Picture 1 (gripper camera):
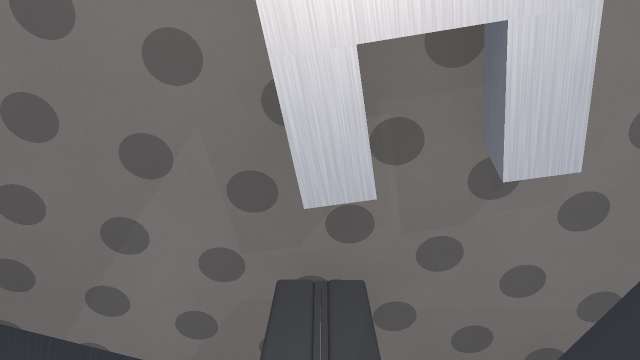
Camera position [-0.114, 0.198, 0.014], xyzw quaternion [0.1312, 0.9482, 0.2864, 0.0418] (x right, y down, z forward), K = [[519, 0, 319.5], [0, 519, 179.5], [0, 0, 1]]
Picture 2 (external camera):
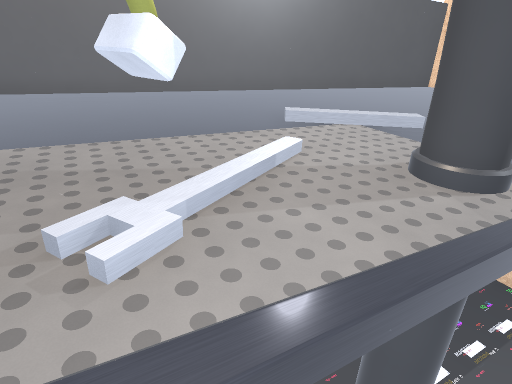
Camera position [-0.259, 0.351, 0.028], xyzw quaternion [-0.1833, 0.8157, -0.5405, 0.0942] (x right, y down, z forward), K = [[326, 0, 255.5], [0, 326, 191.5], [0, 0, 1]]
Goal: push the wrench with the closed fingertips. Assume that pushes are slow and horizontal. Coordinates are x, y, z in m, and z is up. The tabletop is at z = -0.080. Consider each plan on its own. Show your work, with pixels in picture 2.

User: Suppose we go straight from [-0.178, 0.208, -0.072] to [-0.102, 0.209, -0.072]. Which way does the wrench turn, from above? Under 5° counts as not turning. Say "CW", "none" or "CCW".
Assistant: Center of mass: [219, 181]
Path: [219, 236] to [117, 208]
Looking along the push, its line passes 0.078 m left of the center of mass.
Pushing on the left turns it clockwise.
Answer: CW

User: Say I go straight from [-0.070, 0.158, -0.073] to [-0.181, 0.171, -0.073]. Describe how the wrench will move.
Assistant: Center of mass: [219, 181]
Path: [134, 177] to [250, 213]
Looking along the push, its line passes 0.034 m right of the center of mass.
Pushing on the right turns it counterclockwise.
Answer: It slides, and turns counterclockwise by about 25° (seen from above).

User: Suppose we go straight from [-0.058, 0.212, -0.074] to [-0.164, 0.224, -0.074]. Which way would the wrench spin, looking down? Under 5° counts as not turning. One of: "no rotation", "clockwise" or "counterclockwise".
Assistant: Center of mass: [219, 181]
Path: [66, 199] to [182, 246]
Looking along the push, its line passes 0.089 m right of the center of mass.
Pushing on the right turns it counterclockwise.
Answer: counterclockwise

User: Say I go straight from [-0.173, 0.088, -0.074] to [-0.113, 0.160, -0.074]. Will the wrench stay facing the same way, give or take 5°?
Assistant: Center of mass: [219, 181]
Path: [280, 174] to [176, 189]
Looking along the push, its line passes 0.003 m left of the center of mass.
That leaves almost no lever to turn it.
Answer: Yes.
